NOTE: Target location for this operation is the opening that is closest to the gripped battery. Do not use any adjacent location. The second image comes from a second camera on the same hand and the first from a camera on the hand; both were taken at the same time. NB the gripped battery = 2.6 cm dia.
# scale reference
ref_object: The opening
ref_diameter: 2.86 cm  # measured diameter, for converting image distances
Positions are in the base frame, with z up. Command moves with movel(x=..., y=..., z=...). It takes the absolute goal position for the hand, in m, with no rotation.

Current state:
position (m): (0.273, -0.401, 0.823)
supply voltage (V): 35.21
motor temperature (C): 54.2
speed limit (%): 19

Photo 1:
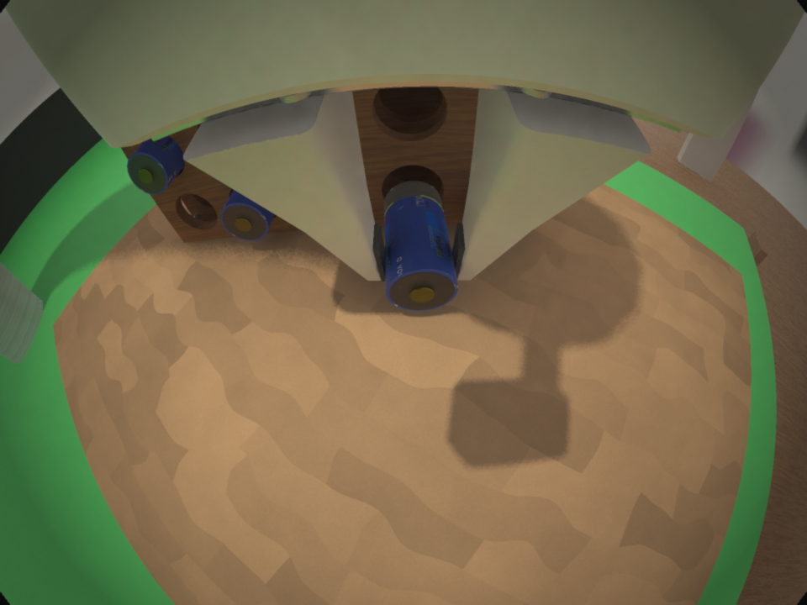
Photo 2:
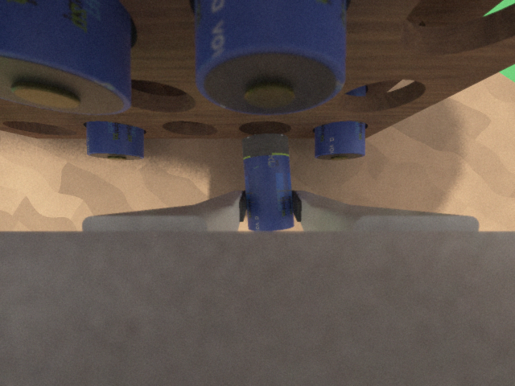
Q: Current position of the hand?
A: (0.273, -0.401, 0.823)
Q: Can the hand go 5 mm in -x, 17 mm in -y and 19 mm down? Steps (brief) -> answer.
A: Now at (0.273, -0.401, 0.823)
Move by (-0.005, -0.017, -0.019)
x: 0.273 - 0.005 = 0.268
y: -0.401 - 0.017 = -0.418
z: 0.823 - 0.019 = 0.804
So: movel(x=0.268, y=-0.418, z=0.804)
